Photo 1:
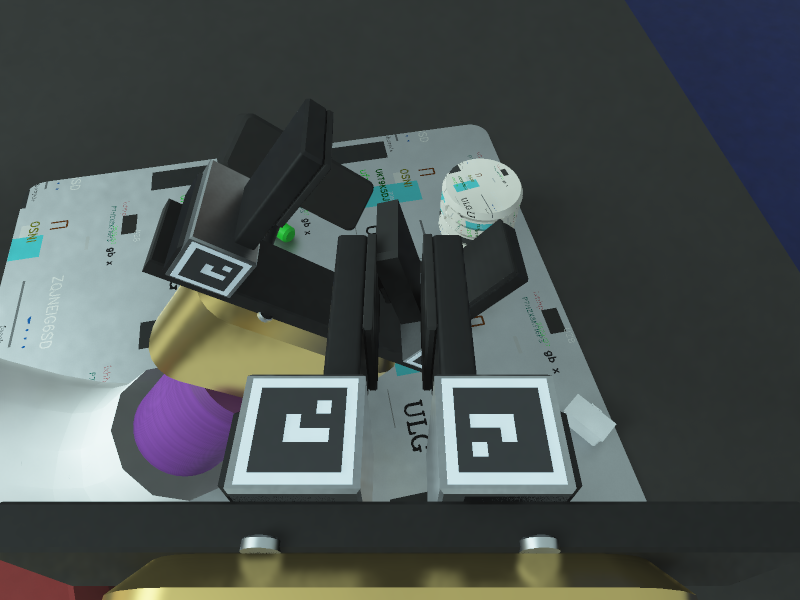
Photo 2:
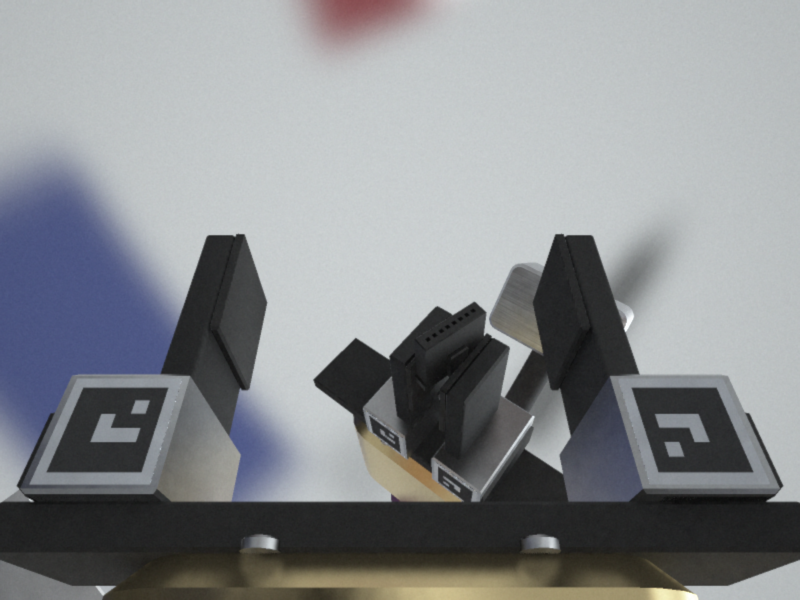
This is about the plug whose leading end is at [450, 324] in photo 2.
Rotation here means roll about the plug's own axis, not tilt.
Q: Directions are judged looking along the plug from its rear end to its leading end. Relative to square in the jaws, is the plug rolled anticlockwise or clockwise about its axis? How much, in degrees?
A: anticlockwise, 15 degrees

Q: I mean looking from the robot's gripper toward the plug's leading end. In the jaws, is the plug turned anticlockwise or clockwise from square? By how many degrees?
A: anticlockwise, 15 degrees

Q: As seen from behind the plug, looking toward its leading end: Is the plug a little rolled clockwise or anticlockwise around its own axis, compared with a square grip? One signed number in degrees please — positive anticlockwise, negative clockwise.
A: +15

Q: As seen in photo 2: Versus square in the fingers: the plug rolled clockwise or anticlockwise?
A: clockwise
